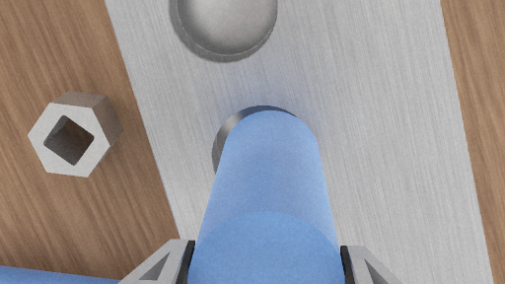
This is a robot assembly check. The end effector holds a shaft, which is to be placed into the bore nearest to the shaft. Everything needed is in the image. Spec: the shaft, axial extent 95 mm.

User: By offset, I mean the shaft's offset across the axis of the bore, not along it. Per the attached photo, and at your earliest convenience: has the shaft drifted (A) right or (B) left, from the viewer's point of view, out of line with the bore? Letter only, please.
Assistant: A
